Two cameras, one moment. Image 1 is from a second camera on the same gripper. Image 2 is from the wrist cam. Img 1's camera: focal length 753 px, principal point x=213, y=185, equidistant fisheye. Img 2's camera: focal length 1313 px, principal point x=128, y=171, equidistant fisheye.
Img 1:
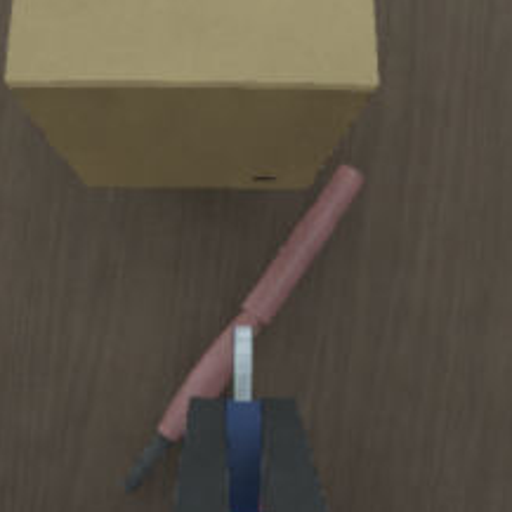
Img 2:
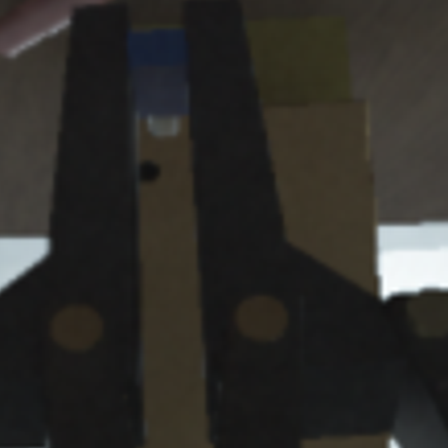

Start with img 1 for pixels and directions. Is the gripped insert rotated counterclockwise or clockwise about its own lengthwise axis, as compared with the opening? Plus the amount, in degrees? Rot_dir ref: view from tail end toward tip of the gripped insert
Hard to tell from this view: probably between 11° clockwise and 26° counterclockwise. A closer look or another angle would help.

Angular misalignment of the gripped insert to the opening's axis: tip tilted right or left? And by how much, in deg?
0°

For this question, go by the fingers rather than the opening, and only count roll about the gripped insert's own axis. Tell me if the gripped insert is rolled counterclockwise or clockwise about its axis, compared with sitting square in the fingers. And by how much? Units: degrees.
Can't tell exactly from this view: probably between 5° clockwise and 33° counterclockwise. A closer look or another angle would help.

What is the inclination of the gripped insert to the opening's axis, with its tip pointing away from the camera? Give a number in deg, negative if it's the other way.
0

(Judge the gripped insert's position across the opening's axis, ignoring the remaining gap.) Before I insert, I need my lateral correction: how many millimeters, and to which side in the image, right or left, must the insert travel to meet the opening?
3.5 mm, right

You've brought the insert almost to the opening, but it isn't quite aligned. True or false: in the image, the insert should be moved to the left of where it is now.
False
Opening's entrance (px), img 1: x=264, y=179
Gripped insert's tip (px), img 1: x=243, y=327
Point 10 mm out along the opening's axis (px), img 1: x=264, y=235
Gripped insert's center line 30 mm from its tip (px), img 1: x=242, y=497
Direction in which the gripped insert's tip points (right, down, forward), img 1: [0.01, -0.98, 0.19]
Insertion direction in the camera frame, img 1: [0.01, -0.98, 0.20]
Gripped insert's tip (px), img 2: x=164, y=127
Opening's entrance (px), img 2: x=144, y=172
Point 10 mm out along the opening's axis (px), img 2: x=142, y=157
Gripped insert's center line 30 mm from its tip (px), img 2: x=158, y=58
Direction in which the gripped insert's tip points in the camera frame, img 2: [0.05, 0.21, 0.98]
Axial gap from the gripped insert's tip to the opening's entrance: 26.1 mm
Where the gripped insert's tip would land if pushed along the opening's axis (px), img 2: x=168, y=170
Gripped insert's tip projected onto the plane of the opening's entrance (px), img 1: x=244, y=179
